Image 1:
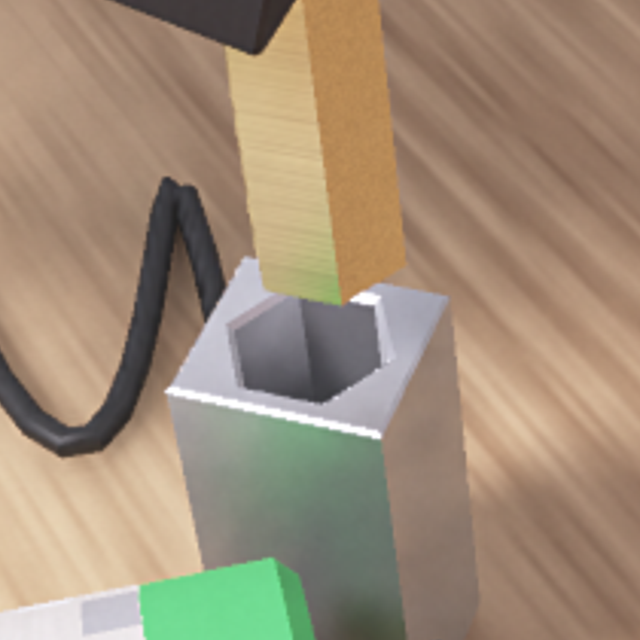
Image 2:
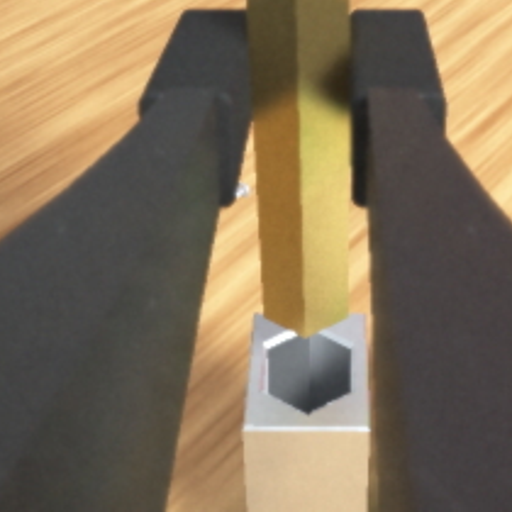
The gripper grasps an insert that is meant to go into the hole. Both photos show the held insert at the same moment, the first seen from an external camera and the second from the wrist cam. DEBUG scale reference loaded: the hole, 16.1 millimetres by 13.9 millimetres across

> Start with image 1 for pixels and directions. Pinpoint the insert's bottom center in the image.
(328, 250)
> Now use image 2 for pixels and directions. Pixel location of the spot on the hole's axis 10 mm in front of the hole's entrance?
(308, 325)
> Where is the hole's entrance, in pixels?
(308, 366)
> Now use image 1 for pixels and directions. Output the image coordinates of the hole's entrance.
(309, 341)
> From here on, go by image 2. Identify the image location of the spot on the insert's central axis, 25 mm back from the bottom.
(303, 180)
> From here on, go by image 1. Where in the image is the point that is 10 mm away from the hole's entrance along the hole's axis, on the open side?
(298, 265)
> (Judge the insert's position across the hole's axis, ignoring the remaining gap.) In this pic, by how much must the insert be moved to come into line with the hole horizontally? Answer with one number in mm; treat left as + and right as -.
+3 mm
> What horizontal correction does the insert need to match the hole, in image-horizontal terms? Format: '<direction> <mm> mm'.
left 3 mm
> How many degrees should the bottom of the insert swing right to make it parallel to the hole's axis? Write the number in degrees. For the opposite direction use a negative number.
0
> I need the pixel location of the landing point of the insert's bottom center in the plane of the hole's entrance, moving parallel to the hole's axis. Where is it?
(341, 345)
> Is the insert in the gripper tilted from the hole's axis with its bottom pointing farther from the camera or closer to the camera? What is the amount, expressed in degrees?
1 deg closer
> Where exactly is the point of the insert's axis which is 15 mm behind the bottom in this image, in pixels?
(312, 126)
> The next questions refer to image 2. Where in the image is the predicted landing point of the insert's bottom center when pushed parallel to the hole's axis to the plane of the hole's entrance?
(307, 349)
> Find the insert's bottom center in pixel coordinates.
(306, 297)
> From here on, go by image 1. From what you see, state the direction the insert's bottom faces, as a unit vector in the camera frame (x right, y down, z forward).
[0.11, 0.74, 0.66]
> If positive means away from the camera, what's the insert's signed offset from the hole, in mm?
-1 mm
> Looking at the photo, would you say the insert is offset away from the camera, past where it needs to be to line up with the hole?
No
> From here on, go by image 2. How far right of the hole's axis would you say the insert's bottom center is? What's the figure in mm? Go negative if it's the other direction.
0
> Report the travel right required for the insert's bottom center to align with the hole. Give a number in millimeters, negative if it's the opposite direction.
0
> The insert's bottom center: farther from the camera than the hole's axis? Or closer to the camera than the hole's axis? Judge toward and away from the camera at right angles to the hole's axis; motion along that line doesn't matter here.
Farther
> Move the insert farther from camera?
No
